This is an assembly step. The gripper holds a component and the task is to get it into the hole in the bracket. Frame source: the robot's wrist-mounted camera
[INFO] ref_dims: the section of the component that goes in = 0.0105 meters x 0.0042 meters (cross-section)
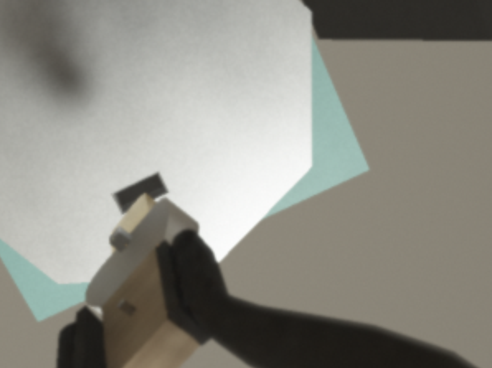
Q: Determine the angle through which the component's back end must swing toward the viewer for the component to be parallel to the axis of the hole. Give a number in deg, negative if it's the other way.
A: 0
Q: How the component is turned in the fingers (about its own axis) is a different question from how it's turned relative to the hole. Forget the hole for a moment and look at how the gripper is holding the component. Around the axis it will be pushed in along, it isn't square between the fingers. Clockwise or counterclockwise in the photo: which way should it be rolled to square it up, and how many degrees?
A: clockwise, 9 degrees
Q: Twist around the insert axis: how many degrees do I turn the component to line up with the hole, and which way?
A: 24°, clockwise
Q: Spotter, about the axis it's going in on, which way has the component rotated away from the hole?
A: Counterclockwise
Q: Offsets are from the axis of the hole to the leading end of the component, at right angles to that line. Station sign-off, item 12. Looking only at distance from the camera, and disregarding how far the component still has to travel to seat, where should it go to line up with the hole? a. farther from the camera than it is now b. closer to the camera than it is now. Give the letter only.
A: a
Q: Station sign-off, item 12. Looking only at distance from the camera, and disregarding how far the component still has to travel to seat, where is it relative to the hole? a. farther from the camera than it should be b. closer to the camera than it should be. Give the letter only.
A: b
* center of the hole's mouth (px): [140, 193]
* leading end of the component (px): [135, 211]
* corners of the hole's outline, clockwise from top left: [113, 194], [157, 173], [166, 191], [122, 212]
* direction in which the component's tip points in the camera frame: [0.00, -0.31, 0.95]
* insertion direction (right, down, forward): [0.00, -0.31, 0.95]
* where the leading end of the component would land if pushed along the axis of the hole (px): [130, 173]
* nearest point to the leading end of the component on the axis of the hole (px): [146, 233]
